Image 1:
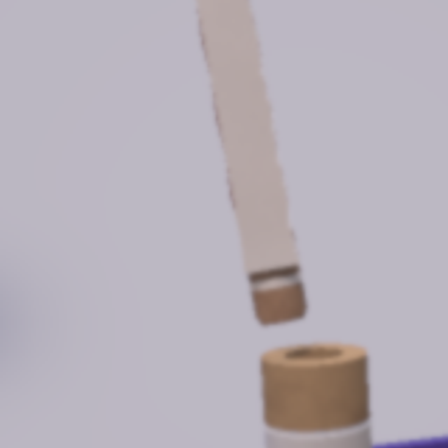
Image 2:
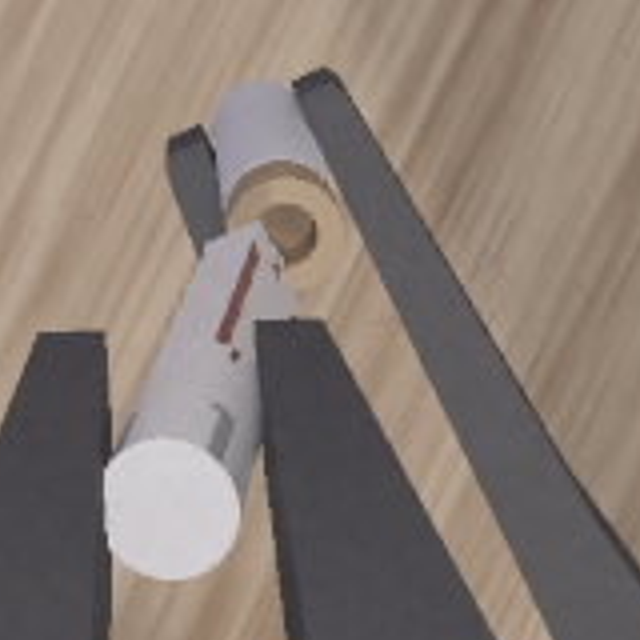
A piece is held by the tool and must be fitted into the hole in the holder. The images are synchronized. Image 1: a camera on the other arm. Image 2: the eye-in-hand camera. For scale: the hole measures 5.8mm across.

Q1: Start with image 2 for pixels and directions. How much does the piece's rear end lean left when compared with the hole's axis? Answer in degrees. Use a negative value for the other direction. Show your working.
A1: Tip at (258,257)
50 mm back along its center line: (183,463)
If it were straight, that would be at (300,485)
The difference has a component of 110.2 px left
At about 15.35 px/mm, that's 110.2 / 15.35 = 7.2 mm
Its rear end leans asin(7.2 / 50) = 8° that way, so its tip points right
=> 8

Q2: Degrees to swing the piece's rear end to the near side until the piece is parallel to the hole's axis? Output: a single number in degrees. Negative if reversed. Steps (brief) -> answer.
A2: Tip at (258,257)
50 mm back along its center line: (183,463)
If it were straight, that would be at (300,485)
The difference has a component of 40.0 px to the near side
At about 14.77 px/mm, that's 40.0 / 14.77 = 2.7 mm
Its rear end leans asin(2.7 / 50) = 3° that way, so its tip points to the far side
=> -3

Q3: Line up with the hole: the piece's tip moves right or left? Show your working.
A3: Tip at (258,257), hole at (285,235)
Gap along the axis ≈ 3.3 mm
Pushed straight in, it lands at (256,246)
Its miss has a component of 30.5 px left
Scale that way ≈ 11.28 px/mm
Offset = 30.5 / 11.28 = 2.7 mm
=> Right
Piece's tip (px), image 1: (283,321)
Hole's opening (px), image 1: (313,353)
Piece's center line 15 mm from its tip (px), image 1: (254,167)
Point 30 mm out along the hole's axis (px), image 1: (296,40)
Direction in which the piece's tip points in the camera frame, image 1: [0.18, 0.98, 0.05]
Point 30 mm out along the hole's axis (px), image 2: (311,348)
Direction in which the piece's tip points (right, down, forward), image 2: [0.16, -0.09, 0.98]
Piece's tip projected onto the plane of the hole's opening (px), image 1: (285,355)

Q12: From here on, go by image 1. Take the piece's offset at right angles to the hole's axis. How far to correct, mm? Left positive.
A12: -2.7 mm

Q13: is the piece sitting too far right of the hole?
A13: no
